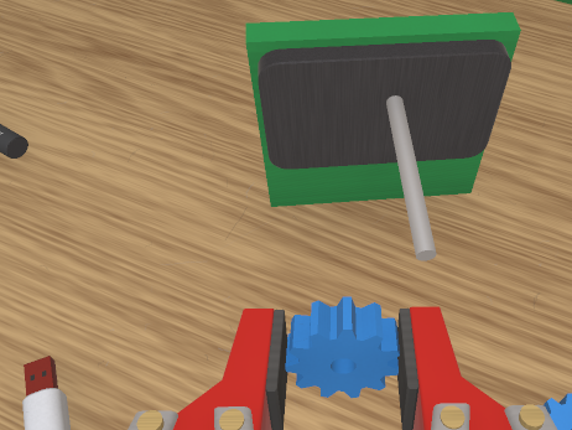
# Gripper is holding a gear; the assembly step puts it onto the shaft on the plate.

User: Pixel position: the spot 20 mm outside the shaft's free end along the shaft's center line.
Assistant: (440, 325)
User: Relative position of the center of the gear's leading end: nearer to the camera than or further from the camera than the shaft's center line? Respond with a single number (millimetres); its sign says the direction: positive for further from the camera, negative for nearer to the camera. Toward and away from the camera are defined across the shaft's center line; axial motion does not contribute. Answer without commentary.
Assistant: -3.3
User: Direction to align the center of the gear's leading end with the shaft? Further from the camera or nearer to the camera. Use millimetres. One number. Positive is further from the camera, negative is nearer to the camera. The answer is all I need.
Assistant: 3.3
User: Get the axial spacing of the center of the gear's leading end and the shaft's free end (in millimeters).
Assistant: 19.8 mm
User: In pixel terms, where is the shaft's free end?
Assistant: (426, 255)
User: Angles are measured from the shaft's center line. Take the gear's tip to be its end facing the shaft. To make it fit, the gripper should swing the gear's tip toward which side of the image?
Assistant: Left
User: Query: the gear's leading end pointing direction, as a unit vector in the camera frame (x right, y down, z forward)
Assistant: [-0.02, -0.62, 0.78]
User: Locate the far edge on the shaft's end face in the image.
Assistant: (426, 260)
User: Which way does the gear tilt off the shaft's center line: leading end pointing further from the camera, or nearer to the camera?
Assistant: Further
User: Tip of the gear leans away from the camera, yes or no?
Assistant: Yes
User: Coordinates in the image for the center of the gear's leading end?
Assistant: (343, 333)
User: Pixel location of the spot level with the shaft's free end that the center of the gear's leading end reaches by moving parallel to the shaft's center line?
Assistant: (336, 262)
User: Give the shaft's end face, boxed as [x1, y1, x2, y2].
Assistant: [416, 250, 436, 260]
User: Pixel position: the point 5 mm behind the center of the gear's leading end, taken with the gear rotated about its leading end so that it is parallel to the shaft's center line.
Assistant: (345, 353)
